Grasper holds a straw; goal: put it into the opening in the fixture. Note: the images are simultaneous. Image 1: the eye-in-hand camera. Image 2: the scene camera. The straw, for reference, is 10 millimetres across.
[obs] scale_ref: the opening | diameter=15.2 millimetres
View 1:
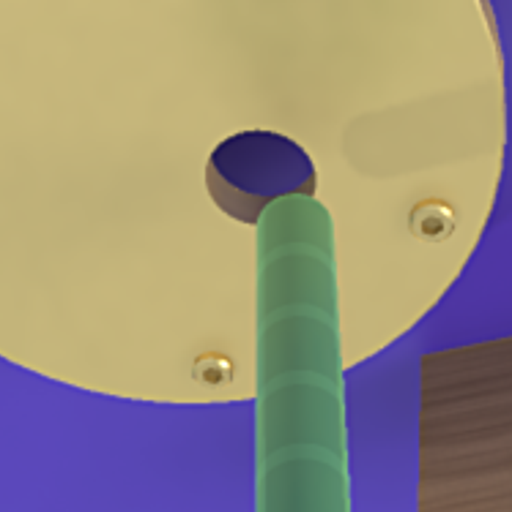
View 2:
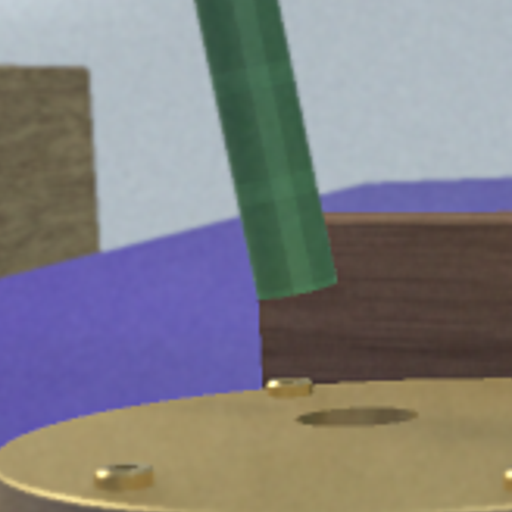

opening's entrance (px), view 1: (260, 179)
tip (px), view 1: (295, 230)
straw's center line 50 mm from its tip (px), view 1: (302, 472)
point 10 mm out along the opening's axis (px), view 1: (255, 227)
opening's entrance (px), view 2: (357, 416)
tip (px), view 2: (297, 289)
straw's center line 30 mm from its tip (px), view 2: (245, 46)
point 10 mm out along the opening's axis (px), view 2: (353, 335)
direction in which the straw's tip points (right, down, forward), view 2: [0.21, 0.96, 0.17]
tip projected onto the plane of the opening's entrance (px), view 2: (303, 416)
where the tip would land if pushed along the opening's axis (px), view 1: (301, 153)
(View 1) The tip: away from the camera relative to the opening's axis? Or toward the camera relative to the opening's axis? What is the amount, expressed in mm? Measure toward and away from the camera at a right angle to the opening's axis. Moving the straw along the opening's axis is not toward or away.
toward, 4.7 mm
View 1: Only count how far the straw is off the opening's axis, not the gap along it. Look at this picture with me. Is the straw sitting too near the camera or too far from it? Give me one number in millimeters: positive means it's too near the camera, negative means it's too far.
+4.7 mm
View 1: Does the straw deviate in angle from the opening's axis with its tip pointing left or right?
left
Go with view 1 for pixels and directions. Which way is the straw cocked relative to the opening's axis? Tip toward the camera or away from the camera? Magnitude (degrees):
away, 9°
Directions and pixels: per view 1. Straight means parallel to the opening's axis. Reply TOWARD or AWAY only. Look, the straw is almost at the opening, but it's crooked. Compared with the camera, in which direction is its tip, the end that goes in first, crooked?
AWAY
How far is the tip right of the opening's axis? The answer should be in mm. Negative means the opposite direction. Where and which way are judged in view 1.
+5.1
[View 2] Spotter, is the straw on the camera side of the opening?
No
